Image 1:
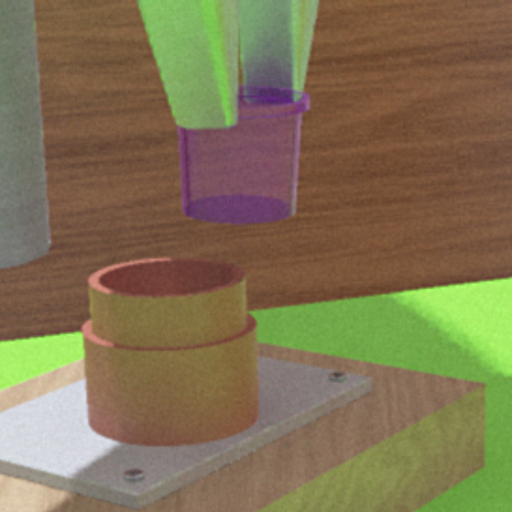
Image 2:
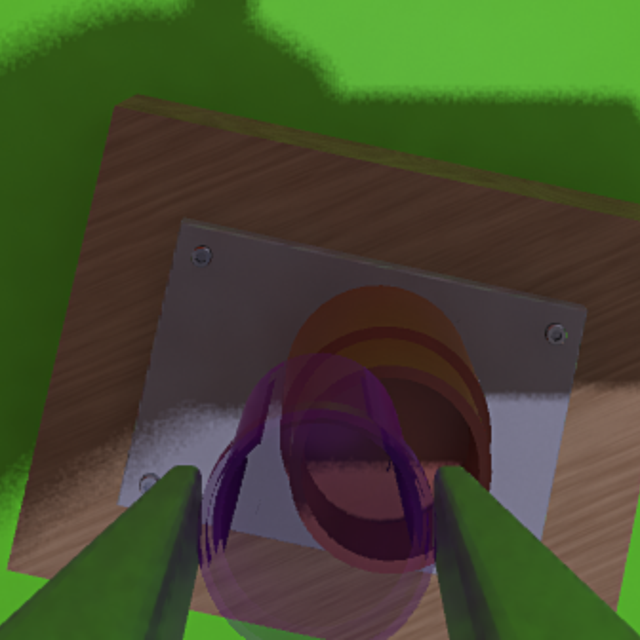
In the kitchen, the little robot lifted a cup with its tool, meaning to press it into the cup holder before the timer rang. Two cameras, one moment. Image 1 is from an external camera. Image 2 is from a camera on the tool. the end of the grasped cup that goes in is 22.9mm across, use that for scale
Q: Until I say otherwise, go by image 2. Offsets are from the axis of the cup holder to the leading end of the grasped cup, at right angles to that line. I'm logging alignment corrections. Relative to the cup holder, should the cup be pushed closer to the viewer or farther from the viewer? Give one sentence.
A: It should be pushed farther from the viewer.
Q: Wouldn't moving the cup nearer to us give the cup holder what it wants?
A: No
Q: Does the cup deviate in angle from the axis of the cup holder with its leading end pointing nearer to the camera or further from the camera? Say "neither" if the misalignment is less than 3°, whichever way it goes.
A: neither
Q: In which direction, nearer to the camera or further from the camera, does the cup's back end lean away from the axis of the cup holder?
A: Nearer
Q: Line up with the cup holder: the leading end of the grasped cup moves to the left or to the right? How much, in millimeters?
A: Right, 10 mm
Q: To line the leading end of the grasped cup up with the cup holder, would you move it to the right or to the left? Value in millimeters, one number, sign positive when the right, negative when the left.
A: 10
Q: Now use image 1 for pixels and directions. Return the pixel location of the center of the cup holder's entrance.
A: (167, 276)
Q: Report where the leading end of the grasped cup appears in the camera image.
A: (238, 210)
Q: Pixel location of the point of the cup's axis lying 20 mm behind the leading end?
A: (239, 111)
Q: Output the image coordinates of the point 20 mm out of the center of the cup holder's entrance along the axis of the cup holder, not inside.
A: (162, 178)
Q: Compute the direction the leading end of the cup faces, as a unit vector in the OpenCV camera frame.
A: [0.00, 0.93, 0.36]
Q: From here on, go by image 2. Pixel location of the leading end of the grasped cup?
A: (319, 435)
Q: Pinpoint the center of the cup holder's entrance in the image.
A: (390, 468)
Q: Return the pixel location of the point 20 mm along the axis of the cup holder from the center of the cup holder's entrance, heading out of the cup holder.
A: (402, 555)
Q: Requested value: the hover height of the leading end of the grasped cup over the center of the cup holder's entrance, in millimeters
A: 12 mm
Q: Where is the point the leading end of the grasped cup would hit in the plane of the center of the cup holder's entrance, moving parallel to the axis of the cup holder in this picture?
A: (319, 394)
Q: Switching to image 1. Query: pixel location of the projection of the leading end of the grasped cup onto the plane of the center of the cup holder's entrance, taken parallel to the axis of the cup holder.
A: (240, 267)
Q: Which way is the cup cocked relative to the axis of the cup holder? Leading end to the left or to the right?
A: Left
